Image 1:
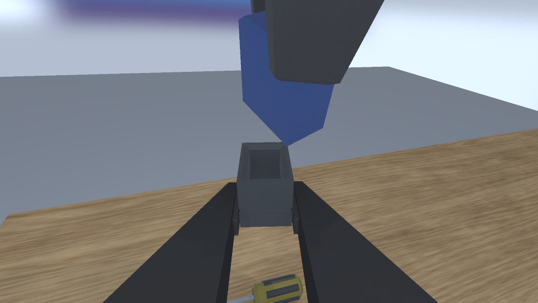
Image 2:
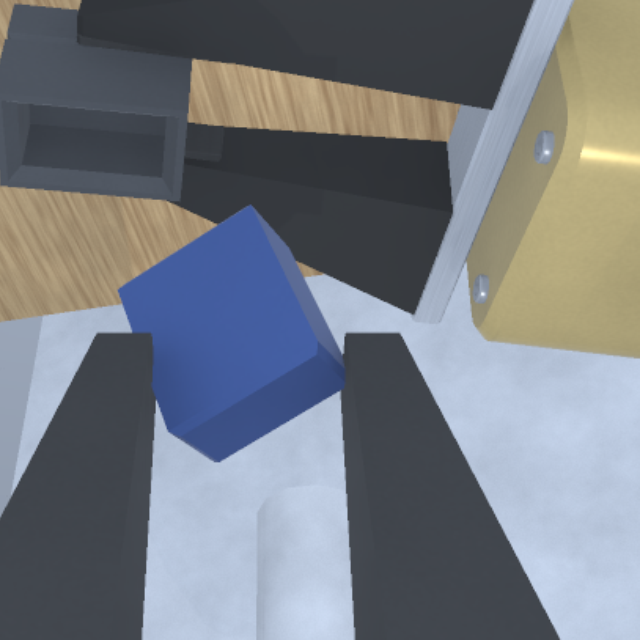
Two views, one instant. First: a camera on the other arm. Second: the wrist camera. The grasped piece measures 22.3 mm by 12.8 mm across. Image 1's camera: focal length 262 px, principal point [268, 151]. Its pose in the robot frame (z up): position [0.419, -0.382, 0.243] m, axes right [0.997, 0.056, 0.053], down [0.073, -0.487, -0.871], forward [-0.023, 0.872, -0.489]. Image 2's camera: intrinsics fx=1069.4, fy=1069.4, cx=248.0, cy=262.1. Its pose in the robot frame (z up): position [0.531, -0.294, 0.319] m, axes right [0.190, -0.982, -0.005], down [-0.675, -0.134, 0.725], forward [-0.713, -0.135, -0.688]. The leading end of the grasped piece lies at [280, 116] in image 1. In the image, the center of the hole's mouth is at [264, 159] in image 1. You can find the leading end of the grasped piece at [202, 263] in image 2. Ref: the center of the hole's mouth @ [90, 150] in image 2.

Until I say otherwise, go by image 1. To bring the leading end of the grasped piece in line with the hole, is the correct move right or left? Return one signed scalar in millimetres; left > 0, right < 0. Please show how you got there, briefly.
Leading end at [280, 116], hole at [264, 159]
Gap along the axis ≈ 26.0 mm
Pushed straight in, it lands at [279, 186]
Its miss has a component of 14.8 px right
Scale that way ≈ 2.65 px/mm
Offset = 14.8 / 2.65 = 5.6 mm
So: 5.6
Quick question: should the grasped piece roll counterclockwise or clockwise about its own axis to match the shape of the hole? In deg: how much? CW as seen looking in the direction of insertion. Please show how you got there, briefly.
Across its leading end, its midline runs from [265, 123] to [295, 109]
Matched to the hole, that would run from [262, 116] to [298, 116]
So it's rolled about 34° counterclockwise
So: Clockwise, 34°
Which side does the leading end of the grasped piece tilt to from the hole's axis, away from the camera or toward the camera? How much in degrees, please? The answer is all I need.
Away, 20°
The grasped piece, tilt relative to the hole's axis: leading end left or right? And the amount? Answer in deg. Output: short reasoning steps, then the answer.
Leading end at [280, 116]
10 mm back along its center line: [283, 88]
If it were straight, that would be at [281, 82]
The difference has a component of 1.5 px right
At about 3.66 px/mm, that's 1.5 / 3.66 = 0.4 mm
Its back end leans asin(0.4 / 10) = 2° that way, so its leading end points left
So: Left, 2°
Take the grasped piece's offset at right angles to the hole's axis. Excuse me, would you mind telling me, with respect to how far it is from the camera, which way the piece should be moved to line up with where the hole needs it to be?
Farther from the camera
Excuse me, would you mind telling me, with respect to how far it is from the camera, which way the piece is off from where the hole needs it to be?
Too near the camera
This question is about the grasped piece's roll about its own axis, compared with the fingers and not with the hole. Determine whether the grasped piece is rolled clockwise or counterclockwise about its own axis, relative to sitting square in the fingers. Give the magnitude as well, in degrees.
Counterclockwise, 27°
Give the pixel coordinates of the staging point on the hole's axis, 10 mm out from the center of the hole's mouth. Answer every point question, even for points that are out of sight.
[264, 137]
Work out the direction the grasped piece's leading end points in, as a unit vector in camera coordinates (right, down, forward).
[-0.03, 0.65, 0.76]
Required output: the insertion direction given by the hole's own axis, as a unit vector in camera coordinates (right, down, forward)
[0.01, 0.87, 0.49]
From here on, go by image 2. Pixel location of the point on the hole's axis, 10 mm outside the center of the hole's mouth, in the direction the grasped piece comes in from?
[83, 194]
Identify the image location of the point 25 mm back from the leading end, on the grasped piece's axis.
[262, 403]
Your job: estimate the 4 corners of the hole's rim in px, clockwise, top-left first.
[15, 111], [165, 125], [161, 186], [19, 173]
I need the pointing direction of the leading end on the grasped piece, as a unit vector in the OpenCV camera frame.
[-0.34, -0.73, 0.60]
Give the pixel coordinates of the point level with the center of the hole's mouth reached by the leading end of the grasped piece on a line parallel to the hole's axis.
[209, 138]
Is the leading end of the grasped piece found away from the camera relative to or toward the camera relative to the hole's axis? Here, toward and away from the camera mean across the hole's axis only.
Toward
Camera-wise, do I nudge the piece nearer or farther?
farther
